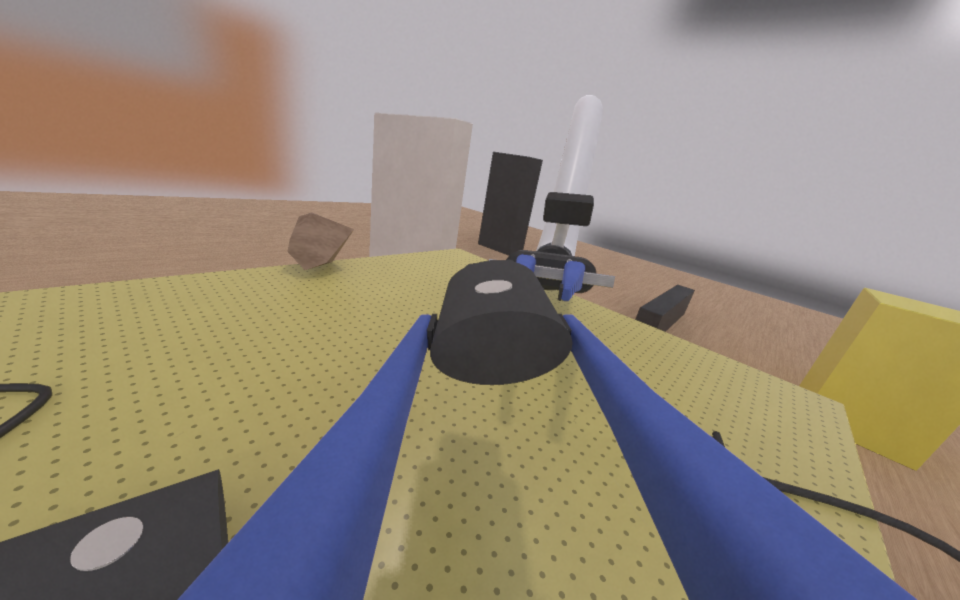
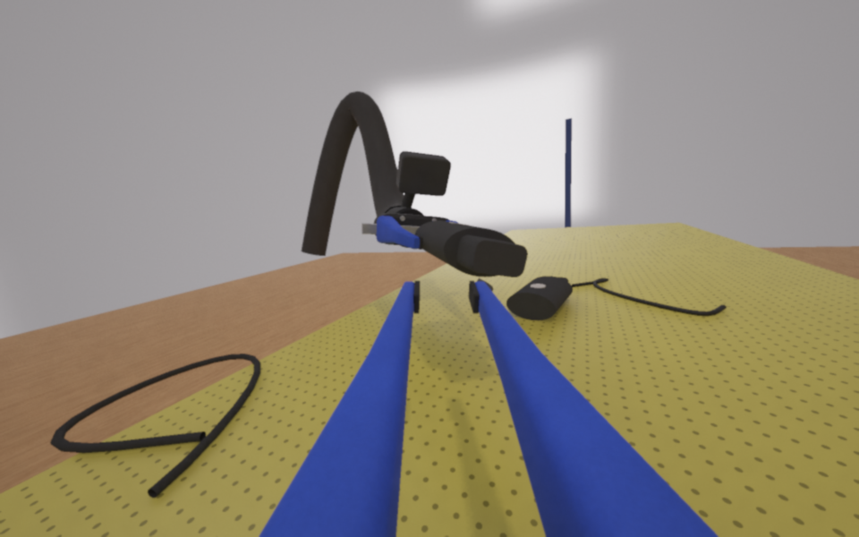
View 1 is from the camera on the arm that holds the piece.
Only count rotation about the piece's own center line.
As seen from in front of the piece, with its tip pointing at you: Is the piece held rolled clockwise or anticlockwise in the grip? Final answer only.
clockwise
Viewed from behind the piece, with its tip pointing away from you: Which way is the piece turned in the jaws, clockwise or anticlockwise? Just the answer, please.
anticlockwise
